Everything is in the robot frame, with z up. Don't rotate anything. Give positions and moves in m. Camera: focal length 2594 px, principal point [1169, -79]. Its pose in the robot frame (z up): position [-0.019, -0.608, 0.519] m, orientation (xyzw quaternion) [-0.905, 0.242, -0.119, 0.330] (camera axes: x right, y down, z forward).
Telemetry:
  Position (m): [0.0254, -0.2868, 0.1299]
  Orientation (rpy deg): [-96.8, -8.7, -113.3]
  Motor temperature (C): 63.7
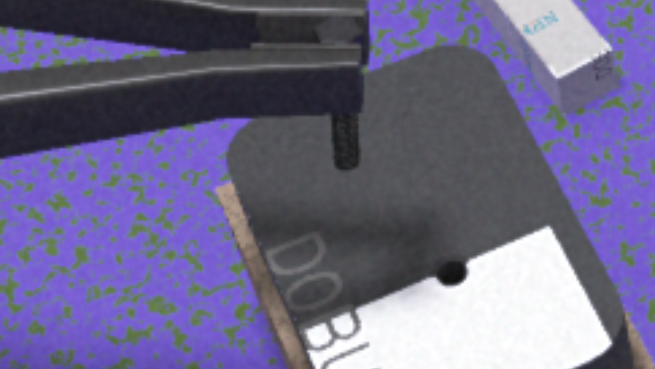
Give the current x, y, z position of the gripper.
[0.0254, -0.2868, 0.1299]
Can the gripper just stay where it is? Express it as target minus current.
[0.0000, 0.0000, 0.0000]
